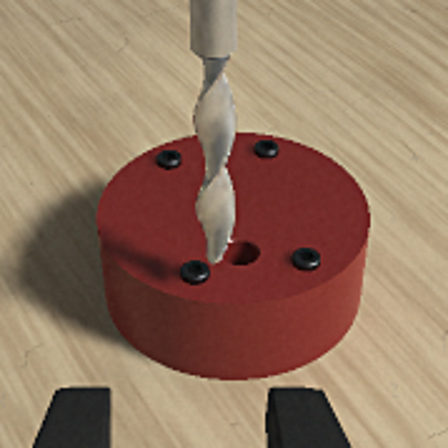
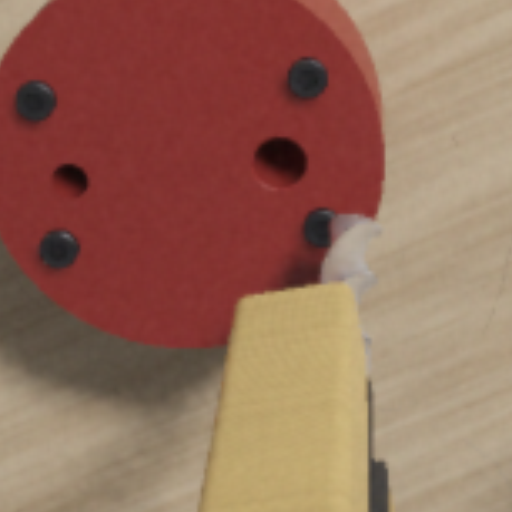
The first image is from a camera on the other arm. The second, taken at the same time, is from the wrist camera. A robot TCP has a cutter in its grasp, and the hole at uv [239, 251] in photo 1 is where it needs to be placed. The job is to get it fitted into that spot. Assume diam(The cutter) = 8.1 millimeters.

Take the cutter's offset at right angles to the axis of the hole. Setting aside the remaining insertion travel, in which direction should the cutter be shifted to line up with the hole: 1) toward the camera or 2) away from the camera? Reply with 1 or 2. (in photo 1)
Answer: 2

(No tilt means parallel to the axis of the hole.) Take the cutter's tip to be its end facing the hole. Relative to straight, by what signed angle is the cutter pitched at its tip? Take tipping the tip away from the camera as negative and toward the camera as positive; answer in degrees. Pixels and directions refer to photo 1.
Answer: +3°

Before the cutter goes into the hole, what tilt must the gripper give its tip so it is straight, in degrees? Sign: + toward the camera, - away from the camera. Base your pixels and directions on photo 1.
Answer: -3°

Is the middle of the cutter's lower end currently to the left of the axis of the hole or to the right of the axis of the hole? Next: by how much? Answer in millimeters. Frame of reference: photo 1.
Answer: left, 5 mm

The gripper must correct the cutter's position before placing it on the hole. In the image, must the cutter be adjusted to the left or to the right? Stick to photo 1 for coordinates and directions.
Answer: To the right
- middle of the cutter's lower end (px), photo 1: (215, 251)
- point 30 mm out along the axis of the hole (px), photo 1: (240, 141)
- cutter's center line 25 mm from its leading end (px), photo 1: (214, 148)
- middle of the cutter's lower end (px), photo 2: (356, 226)
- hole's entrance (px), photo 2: (279, 164)
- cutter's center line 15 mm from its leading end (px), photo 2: (351, 262)
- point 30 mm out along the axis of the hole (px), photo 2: (268, 231)
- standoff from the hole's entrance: 11 mm
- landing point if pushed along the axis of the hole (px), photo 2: (356, 201)
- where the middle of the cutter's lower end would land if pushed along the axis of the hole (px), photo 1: (216, 291)
